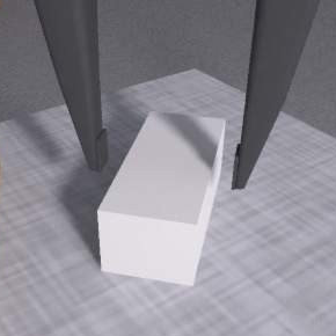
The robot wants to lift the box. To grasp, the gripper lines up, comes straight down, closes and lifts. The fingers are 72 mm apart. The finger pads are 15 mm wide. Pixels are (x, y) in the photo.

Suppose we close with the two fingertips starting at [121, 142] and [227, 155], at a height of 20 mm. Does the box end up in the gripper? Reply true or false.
true
